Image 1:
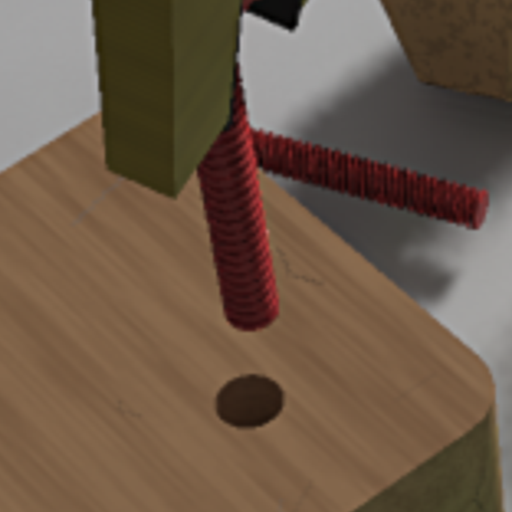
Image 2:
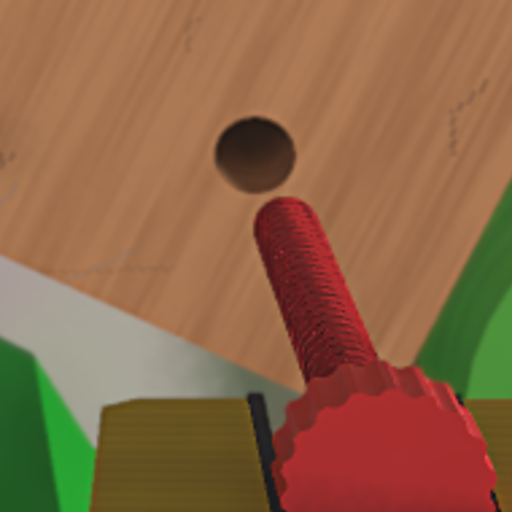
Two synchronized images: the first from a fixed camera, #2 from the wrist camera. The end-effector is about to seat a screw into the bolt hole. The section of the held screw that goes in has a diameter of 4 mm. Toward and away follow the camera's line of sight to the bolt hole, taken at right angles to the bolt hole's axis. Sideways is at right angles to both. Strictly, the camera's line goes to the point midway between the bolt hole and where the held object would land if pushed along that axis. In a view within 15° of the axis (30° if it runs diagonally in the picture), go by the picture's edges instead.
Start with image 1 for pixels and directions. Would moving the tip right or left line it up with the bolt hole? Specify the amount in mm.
left, 1.3 mm
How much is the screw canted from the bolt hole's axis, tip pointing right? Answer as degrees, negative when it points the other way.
0
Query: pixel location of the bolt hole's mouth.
(249, 401)
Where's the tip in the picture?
(252, 312)
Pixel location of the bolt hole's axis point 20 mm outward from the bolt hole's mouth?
(211, 202)
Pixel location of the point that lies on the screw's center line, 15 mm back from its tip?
(223, 153)
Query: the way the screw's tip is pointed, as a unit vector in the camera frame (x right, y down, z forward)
[0.09, 0.55, 0.83]
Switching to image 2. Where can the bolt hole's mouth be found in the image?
(254, 155)
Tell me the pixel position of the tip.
(285, 226)
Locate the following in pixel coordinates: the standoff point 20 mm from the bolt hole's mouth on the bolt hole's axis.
(301, 277)
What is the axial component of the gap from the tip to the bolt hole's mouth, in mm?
9.2 mm
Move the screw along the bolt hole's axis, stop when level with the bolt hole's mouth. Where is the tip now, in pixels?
(265, 173)
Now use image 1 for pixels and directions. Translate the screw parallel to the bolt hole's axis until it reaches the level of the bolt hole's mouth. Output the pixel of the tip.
(268, 399)
